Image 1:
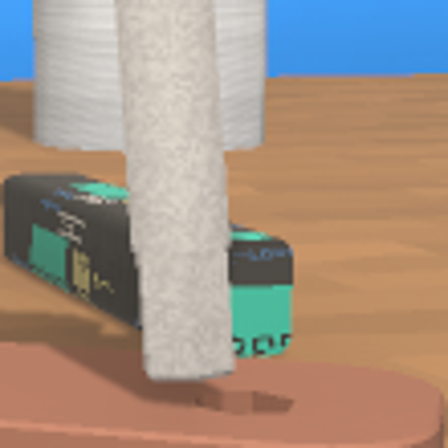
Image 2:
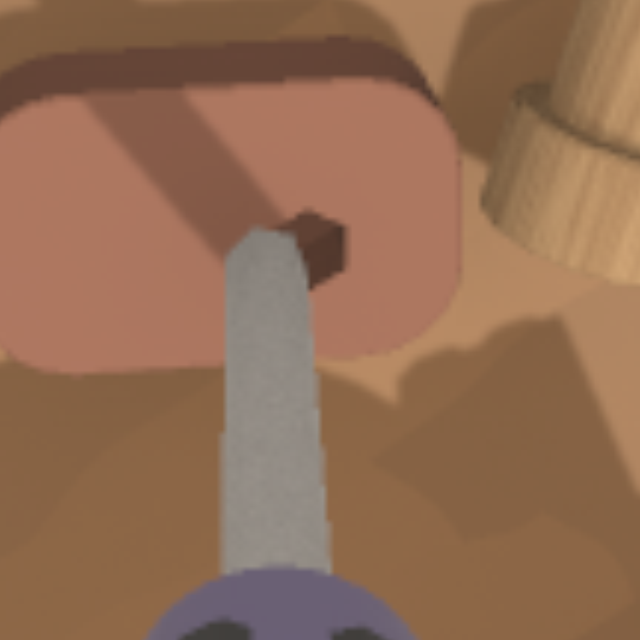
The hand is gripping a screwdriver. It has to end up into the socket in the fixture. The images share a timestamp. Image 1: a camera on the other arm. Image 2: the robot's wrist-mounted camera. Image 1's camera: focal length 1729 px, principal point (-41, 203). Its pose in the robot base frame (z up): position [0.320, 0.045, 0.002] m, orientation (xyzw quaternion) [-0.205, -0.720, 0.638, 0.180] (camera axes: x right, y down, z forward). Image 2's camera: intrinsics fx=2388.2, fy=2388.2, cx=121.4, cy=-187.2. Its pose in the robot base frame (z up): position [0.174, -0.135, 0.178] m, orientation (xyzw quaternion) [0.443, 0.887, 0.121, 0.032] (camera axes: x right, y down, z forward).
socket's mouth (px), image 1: (244, 402)
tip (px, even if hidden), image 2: (266, 262)
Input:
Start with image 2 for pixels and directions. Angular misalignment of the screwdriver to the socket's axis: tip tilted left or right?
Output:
right
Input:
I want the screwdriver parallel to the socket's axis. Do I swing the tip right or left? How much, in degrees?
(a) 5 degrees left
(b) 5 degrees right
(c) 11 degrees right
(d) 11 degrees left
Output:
a
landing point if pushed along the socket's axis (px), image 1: (189, 398)
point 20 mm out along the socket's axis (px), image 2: (338, 347)
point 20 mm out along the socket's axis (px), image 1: (248, 144)
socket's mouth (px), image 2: (308, 249)
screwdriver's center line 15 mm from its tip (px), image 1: (176, 183)
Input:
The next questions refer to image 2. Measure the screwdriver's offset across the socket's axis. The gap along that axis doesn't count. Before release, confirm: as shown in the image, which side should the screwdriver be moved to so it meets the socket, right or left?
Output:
Right
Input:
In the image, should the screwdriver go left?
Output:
No
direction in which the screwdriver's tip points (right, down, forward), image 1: [0.07, 1.00, 0.04]
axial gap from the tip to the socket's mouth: 2 mm
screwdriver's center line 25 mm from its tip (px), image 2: (269, 375)
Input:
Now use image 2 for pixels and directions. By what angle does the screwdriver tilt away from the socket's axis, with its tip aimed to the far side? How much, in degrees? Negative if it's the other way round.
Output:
4
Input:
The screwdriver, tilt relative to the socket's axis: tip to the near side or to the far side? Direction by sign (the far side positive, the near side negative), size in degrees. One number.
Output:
4
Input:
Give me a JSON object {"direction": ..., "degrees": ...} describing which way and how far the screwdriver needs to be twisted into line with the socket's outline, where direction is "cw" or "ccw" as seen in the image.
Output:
{"direction": "cw", "degrees": 18}
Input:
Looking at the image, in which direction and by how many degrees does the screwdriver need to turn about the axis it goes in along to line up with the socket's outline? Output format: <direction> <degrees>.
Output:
clockwise 18
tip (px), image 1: (189, 375)
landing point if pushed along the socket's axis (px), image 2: (263, 254)
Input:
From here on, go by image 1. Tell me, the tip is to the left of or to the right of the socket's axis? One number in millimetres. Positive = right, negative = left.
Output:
-4
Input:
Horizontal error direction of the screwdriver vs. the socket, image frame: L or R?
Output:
L
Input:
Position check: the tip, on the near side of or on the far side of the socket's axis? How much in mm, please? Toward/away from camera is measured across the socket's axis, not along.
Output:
1 mm to the far side
